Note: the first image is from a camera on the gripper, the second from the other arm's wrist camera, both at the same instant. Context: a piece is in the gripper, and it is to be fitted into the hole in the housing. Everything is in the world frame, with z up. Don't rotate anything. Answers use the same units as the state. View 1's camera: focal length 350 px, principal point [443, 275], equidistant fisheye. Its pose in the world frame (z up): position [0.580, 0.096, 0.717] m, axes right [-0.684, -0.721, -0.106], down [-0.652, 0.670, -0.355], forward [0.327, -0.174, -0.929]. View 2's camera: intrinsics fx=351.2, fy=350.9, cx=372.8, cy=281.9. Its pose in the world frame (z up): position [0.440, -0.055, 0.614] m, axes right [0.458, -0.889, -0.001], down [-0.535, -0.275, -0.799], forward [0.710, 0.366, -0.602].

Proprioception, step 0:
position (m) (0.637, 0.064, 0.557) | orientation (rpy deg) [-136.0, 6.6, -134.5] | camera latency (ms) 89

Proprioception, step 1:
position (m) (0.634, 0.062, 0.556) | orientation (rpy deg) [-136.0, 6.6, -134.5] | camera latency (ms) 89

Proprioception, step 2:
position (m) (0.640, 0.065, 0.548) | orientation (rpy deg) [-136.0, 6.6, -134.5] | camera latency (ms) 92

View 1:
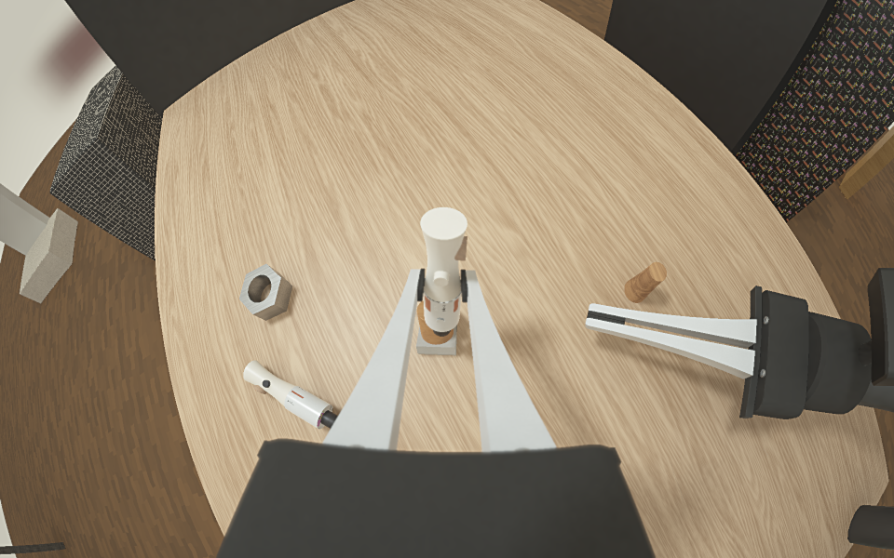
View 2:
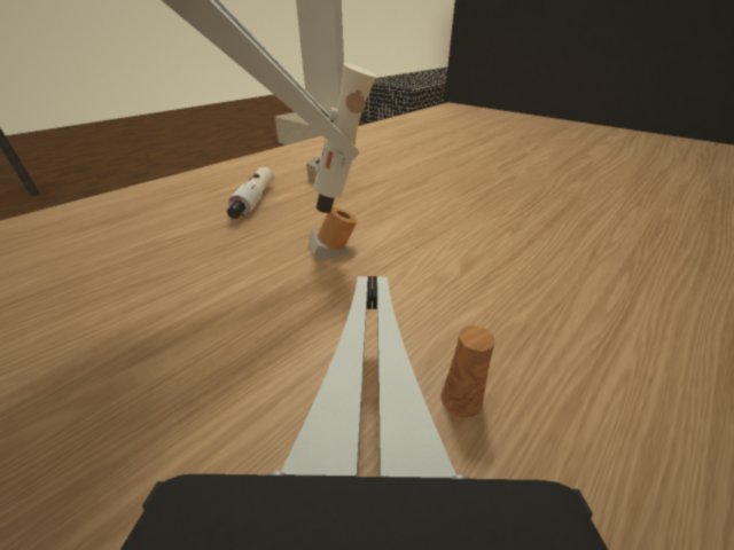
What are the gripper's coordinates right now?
(0.640, 0.065, 0.548)
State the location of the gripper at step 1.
(0.634, 0.062, 0.556)
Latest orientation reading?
[-136.0, 6.6, -134.5]
